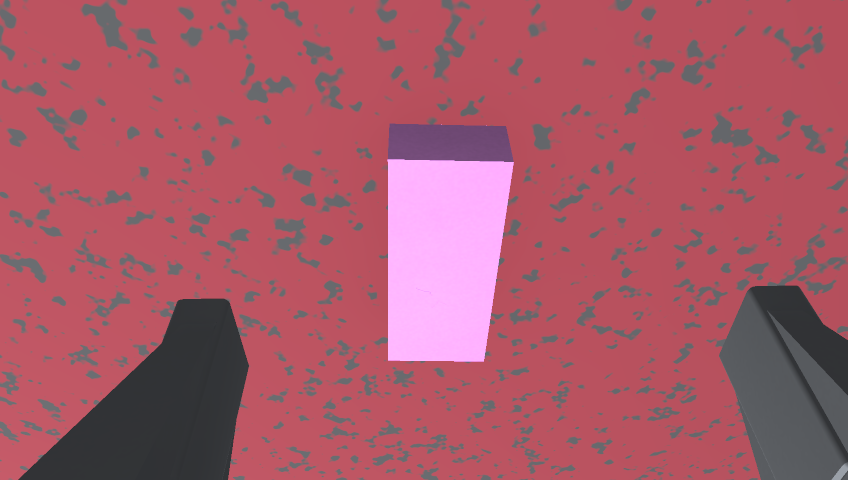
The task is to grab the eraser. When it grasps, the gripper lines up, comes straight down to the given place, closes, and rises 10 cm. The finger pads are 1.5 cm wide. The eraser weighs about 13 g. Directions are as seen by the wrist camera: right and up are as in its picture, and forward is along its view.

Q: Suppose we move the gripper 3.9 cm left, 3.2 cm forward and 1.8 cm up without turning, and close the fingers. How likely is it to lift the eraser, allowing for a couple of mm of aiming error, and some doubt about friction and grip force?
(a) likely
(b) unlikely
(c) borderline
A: b

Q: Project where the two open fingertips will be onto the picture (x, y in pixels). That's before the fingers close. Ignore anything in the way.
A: (97, 226) and (474, 218)

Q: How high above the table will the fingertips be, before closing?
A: 0.4 cm
